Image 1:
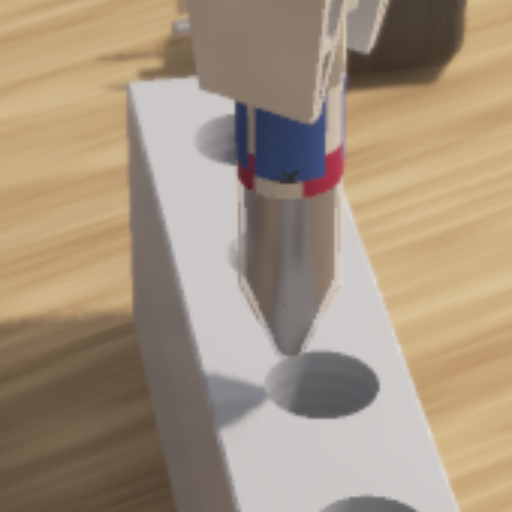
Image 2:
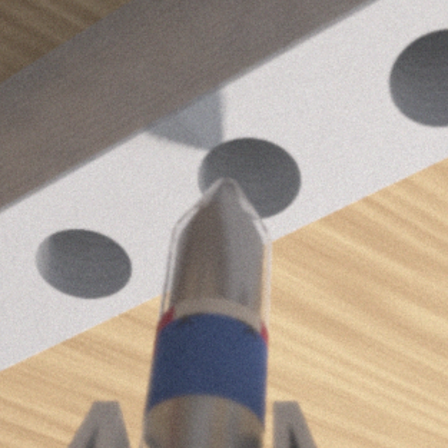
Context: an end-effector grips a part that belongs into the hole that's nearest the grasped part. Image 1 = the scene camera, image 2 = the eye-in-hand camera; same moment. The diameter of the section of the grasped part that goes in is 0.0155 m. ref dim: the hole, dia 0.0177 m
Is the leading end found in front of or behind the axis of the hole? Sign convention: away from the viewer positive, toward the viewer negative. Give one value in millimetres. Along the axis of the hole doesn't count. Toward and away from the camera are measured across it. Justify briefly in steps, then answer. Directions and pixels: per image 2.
Image 2: leading end at (226, 186), hole at (249, 180)
Image 1: leading end at (289, 354), hole at (321, 384)
Let g be the gap along the axis, d the offset away from image 2's camera, and s the offset to the right in image 2
s ≈ -3.7 mm
In image 2 it looks 1.2 mm out along the axis: 0.62 g + 0.79 d + 0.01 s = 1.2
In image 1 it looks 4.5 mm out along the axis: 0.81 g - 0.26 d + 0.53 s = 4.5
Solving: g = 6.8 mm, d = -3.7 mm
Answer: -3.7
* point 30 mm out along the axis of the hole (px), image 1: (324, 220)
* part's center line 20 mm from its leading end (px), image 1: (289, 245)
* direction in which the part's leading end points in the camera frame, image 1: [0.02, 0.79, 0.61]
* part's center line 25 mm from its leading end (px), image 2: (216, 295)
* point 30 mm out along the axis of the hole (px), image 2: (243, 306)
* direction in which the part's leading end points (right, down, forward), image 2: [0.01, -0.72, 0.70]
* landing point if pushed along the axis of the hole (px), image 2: (228, 161)
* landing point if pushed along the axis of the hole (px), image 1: (289, 390)
